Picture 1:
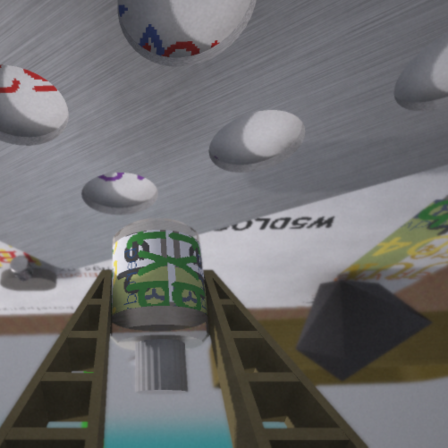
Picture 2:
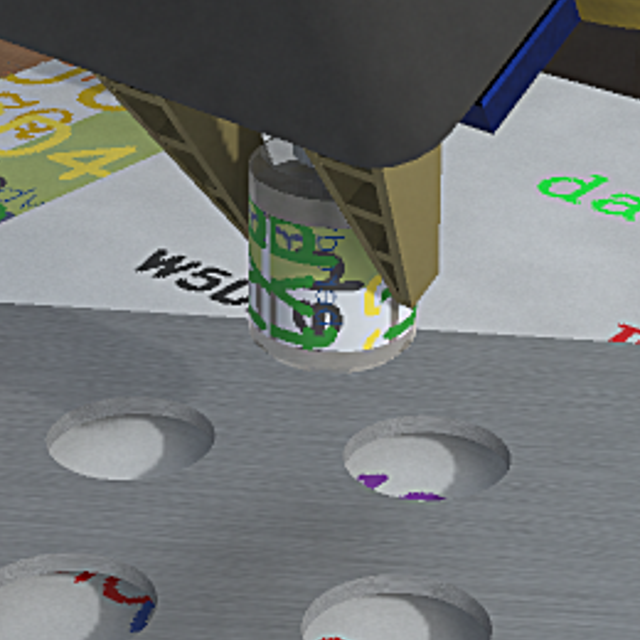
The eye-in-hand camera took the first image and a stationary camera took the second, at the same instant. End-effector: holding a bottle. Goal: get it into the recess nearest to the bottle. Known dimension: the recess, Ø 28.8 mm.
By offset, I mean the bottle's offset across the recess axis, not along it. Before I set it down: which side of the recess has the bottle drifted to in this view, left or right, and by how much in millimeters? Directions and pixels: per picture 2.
Left, 16.2 millimeters

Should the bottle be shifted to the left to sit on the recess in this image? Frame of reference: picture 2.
No

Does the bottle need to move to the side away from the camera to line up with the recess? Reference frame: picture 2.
Yes

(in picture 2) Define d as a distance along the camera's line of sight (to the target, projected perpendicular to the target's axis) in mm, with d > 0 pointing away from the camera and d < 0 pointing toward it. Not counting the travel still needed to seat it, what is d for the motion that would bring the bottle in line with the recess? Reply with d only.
1.8

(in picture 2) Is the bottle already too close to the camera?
Yes
